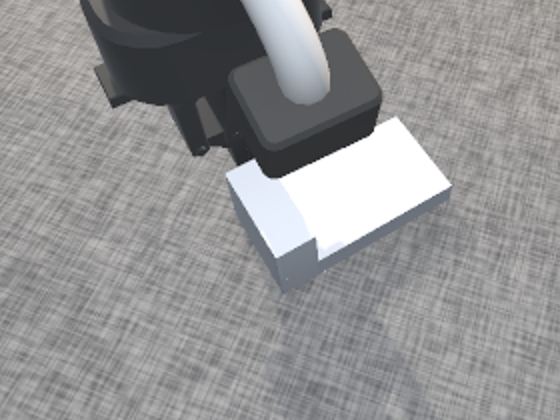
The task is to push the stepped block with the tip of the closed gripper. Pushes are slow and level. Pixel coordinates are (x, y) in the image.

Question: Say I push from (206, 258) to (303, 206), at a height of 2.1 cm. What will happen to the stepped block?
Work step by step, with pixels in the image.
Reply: In the image, it goes mostly right.
The center of mass is at (324, 204). Projected to the push's height, it's at (324, 193).
The push's line passes through the center of mass.
Pushing right, through the center of mass, slides it with almost no turn.
Answer: It slides along with almost no turn.
